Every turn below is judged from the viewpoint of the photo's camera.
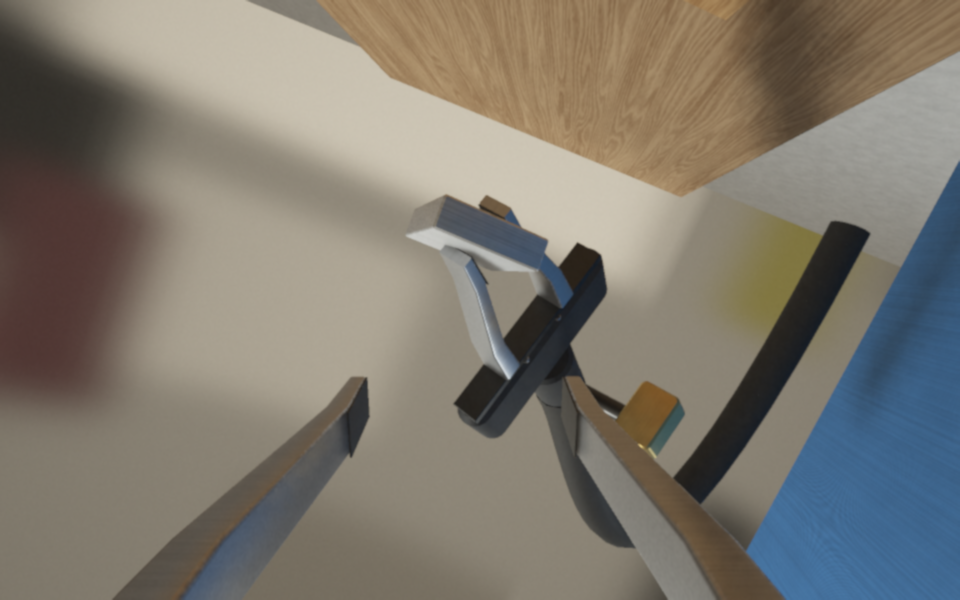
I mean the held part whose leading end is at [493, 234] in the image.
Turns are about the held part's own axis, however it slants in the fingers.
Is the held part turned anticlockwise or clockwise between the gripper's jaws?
Anticlockwise

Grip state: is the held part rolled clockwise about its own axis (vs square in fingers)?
No
